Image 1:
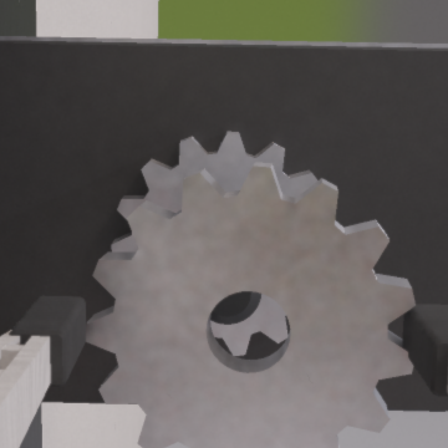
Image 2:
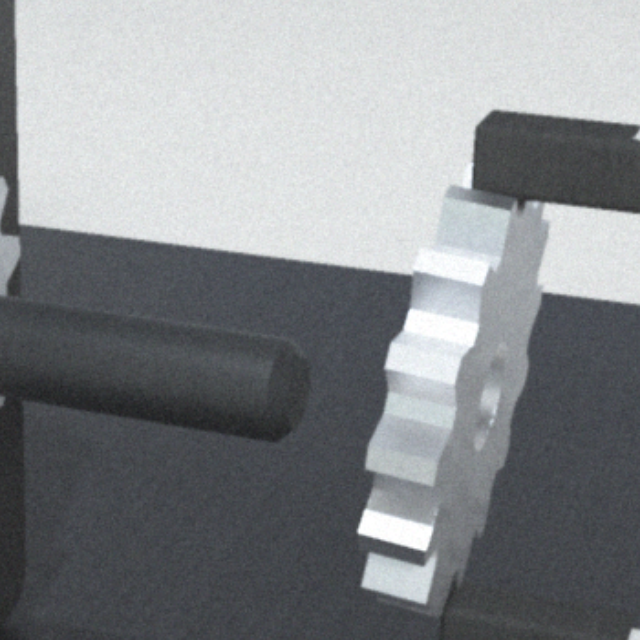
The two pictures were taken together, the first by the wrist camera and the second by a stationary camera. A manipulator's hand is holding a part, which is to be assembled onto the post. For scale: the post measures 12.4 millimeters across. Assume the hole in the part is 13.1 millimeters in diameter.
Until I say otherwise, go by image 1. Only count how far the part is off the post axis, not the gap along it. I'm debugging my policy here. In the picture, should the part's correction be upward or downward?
Upward

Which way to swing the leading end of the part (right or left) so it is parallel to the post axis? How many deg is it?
left, 5.1°

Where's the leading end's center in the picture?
[250, 321]

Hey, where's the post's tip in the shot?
[227, 293]

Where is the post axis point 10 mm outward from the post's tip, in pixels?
[228, 306]

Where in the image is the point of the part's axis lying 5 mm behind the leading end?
[248, 328]

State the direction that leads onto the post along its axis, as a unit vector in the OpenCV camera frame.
[0.02, -0.17, 0.99]

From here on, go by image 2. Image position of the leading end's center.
[429, 381]

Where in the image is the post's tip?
[299, 393]

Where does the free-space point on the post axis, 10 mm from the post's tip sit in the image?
[381, 406]

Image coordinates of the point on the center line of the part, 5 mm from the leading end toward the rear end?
[471, 391]

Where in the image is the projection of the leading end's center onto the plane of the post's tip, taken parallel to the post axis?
[303, 361]

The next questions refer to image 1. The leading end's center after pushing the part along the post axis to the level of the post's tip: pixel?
[247, 300]
